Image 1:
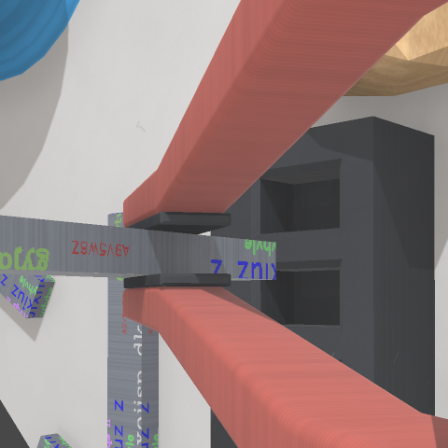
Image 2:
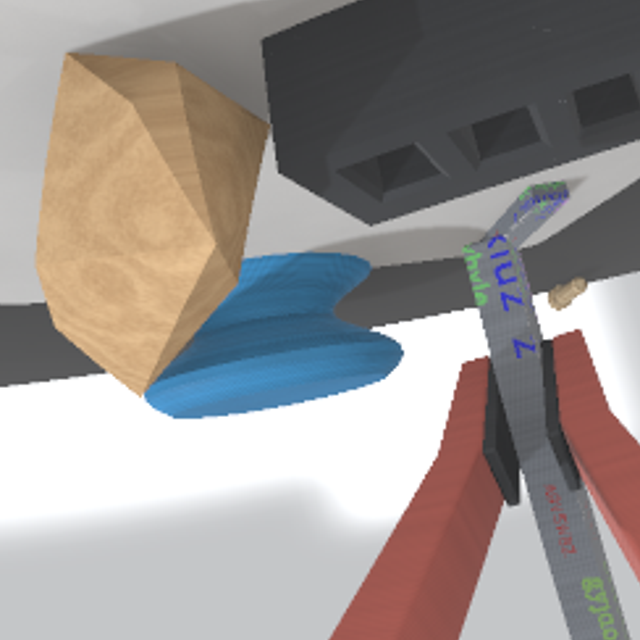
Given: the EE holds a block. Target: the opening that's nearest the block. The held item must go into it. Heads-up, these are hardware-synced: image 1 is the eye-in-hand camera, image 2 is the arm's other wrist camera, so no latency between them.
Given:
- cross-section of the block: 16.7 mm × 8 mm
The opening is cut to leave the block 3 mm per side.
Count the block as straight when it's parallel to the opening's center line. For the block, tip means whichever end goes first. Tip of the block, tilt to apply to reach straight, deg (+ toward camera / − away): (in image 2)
1.7°

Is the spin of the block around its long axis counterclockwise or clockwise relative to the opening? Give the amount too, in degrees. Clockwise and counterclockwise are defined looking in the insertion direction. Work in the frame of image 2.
Clockwise, 0.2°

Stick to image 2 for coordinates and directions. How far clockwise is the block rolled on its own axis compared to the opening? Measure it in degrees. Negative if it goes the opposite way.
+0.2

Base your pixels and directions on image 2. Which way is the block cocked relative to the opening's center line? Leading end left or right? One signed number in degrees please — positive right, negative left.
+0.3

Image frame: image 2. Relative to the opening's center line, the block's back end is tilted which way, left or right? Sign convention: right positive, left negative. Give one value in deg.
-0.3

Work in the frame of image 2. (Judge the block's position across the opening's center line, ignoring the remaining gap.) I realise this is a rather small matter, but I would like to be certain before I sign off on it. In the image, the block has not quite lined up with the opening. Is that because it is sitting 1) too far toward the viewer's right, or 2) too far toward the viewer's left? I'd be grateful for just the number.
2
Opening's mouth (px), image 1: x=294, y=297
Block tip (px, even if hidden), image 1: x=244, y=262
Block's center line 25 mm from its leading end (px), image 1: x=169, y=257
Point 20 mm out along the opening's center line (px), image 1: x=242, y=297
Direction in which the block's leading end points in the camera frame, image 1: [0.70, 0.00, 0.71]
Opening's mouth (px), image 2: x=503, y=140
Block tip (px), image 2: x=492, y=248
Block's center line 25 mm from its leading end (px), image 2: x=526, y=375
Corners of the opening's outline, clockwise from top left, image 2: x=456, y=132, x=527, y=109, x=543, y=147, x=482, y=167
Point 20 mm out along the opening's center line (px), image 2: x=530, y=233
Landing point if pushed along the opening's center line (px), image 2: x=465, y=150
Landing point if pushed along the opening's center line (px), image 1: x=299, y=265

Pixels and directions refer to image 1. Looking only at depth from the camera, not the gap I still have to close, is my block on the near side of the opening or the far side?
It's on the near side.

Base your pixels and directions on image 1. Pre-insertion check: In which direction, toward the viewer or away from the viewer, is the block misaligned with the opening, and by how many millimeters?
Toward the viewer, 1.1 mm
